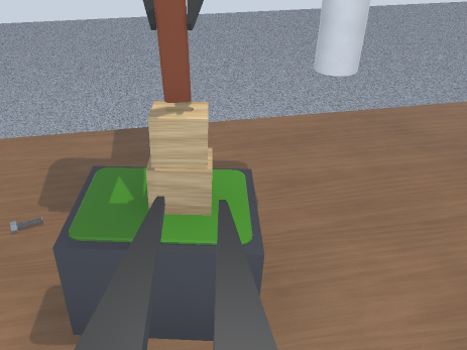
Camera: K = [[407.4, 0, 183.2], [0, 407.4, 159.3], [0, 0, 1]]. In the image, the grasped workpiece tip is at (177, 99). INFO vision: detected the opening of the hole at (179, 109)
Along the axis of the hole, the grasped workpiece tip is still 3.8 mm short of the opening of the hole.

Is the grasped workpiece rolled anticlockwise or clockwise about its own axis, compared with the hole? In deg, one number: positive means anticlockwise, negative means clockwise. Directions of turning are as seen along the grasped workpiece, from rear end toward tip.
0

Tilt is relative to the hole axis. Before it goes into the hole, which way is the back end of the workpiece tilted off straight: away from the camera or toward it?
The back end is tilted 9° toward the camera.

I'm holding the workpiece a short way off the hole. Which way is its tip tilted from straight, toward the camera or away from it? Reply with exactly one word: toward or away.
away

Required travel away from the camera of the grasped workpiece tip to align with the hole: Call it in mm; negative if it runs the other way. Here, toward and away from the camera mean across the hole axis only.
-1

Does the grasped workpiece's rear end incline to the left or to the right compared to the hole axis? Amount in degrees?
left, 3 deg

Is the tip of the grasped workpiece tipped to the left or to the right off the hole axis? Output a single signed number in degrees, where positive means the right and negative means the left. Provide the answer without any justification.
3

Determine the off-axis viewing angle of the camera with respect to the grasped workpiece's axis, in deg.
59 deg

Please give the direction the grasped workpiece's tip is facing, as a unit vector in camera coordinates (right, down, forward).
[0.06, 0.77, 0.64]

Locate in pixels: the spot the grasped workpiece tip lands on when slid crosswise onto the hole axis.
(179, 100)

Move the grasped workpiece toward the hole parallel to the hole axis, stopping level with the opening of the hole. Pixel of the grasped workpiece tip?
(177, 108)
